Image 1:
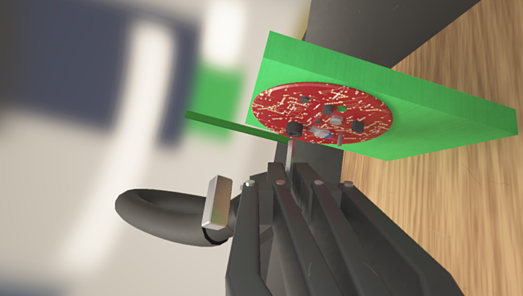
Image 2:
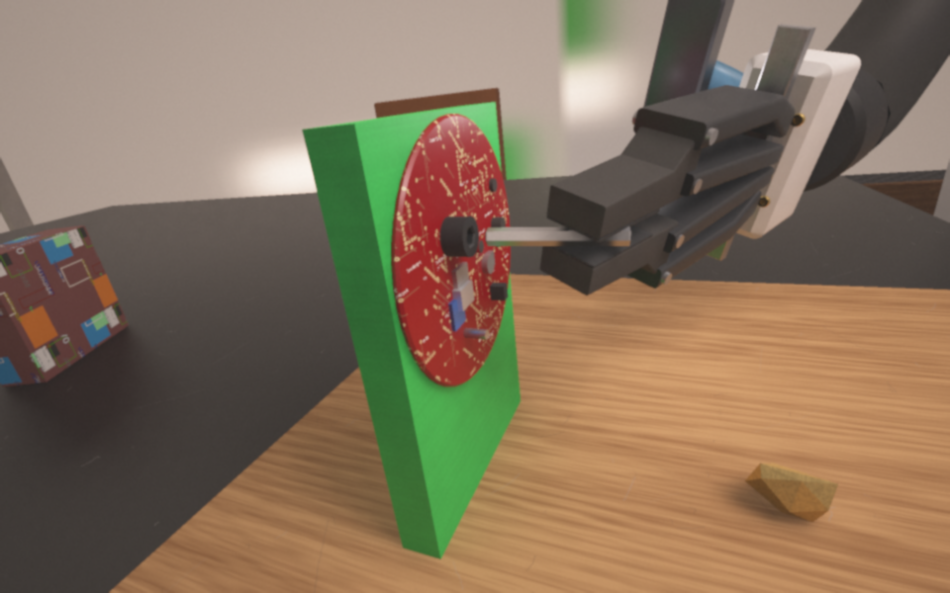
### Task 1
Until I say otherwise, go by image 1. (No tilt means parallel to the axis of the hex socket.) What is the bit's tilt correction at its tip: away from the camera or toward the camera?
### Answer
The tip needs 7.7° toward the camera.
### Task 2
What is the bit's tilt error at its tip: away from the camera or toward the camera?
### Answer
The tip is off by 7.7° away from the camera.
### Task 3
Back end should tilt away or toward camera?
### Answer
away
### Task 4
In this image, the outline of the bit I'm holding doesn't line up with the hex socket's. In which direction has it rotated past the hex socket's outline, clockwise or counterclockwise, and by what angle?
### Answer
Counterclockwise, 8.9°.
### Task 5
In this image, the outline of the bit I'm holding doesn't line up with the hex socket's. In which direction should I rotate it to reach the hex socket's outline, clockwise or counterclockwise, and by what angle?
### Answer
Clockwise, 8.9°.
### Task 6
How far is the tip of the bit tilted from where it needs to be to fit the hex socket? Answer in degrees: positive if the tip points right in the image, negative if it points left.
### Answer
-4.3°
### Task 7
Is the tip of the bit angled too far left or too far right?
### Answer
Too far left
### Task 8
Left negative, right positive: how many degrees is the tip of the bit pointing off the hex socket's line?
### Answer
-4.3°
